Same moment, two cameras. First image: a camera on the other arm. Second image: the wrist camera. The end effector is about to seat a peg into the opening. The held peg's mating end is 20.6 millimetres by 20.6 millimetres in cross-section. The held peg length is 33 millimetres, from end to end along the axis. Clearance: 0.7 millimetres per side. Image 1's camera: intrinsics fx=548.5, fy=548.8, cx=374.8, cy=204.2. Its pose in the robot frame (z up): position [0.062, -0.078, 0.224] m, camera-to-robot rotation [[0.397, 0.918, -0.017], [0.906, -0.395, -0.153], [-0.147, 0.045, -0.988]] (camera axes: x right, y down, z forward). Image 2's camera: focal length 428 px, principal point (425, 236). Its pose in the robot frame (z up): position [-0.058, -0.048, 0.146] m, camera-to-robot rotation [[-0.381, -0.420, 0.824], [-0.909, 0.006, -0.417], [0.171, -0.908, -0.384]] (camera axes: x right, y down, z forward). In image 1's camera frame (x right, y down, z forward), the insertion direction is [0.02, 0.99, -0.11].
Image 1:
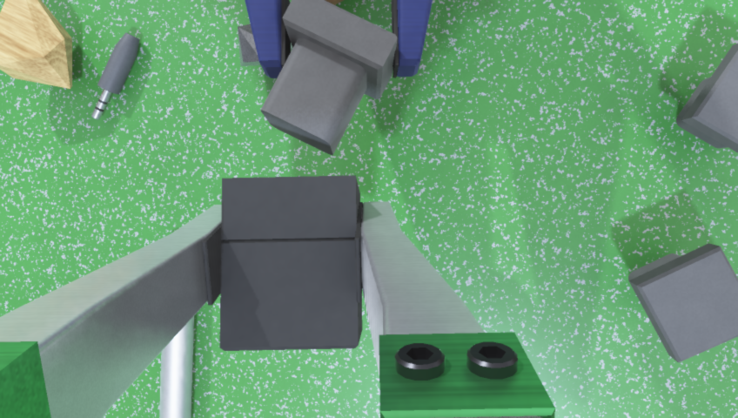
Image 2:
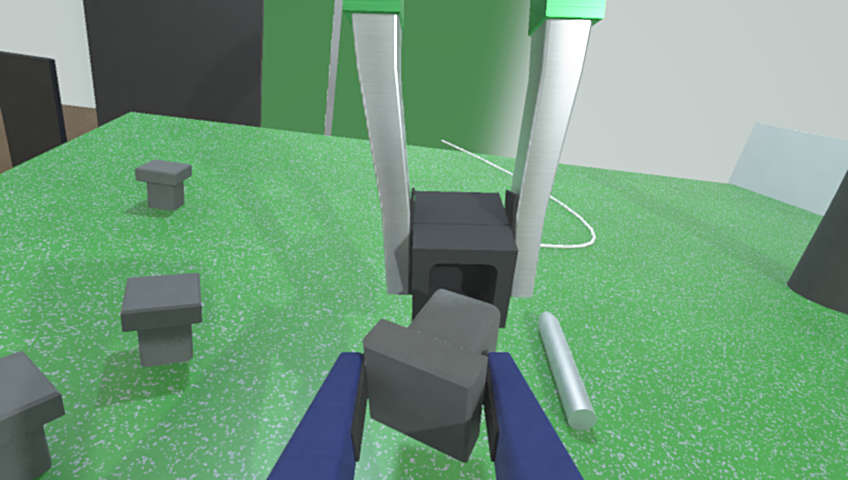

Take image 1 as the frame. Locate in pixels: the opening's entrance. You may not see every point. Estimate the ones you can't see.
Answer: (298, 186)
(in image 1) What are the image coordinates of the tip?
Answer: (298, 133)
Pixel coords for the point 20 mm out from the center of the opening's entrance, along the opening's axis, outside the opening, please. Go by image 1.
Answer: (298, 115)
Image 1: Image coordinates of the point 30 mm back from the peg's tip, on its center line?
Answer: (346, 40)
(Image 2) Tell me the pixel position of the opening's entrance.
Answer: (461, 291)
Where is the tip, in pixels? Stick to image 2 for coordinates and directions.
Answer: (465, 323)
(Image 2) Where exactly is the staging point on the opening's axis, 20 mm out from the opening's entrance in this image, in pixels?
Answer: (466, 334)
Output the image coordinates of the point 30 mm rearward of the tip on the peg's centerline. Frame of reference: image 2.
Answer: (418, 397)
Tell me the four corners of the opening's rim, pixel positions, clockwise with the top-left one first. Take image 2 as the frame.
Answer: (429, 263), (499, 264), (491, 316), (427, 315)
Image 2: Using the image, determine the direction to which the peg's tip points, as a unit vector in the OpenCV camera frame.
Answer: [0.46, -0.45, 0.76]
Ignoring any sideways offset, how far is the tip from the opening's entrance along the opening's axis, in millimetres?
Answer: 14.9 mm
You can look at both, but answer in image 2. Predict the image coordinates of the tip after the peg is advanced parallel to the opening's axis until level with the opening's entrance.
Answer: (461, 292)
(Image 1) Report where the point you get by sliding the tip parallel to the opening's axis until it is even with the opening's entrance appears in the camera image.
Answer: (298, 186)
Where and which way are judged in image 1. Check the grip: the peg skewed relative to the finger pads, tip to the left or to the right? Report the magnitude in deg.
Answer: Left, 27.3°
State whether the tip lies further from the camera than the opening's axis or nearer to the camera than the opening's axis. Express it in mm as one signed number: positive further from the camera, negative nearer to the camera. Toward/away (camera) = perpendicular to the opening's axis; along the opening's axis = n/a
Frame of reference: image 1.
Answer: 0.4
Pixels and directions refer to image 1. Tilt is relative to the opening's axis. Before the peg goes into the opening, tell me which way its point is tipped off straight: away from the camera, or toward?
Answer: Away
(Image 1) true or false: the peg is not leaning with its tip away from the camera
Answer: false
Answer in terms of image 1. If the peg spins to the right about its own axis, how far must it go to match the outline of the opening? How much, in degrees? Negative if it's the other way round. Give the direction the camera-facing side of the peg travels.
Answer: -1.7
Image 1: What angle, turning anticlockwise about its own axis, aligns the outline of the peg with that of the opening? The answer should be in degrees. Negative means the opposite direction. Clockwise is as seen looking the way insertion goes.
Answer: -1.7
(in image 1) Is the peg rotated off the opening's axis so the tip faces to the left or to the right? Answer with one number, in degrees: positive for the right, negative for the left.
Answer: -26.9
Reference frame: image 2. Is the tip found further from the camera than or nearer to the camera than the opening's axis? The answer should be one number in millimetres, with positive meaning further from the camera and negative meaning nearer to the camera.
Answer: 0.4
